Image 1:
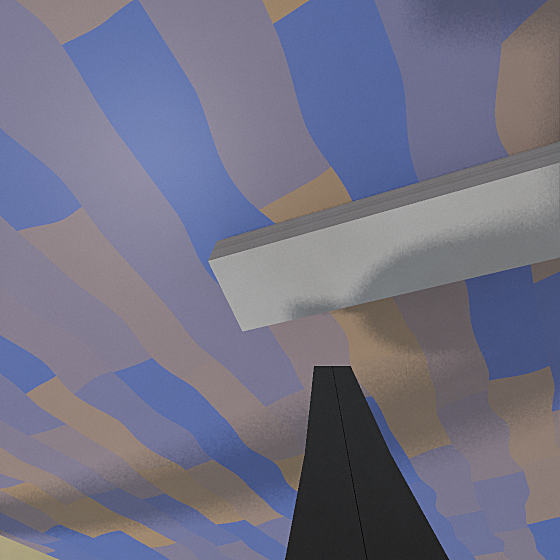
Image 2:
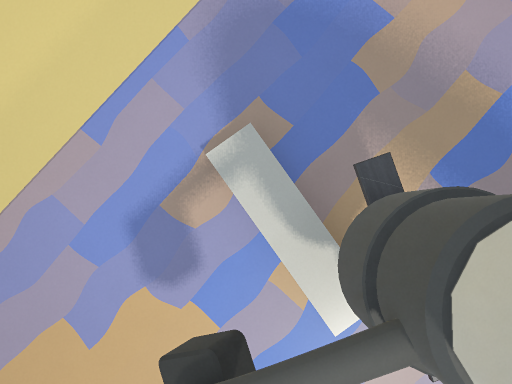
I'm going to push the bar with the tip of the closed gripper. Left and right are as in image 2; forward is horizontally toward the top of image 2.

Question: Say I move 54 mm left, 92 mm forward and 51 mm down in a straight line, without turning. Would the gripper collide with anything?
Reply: Yes.
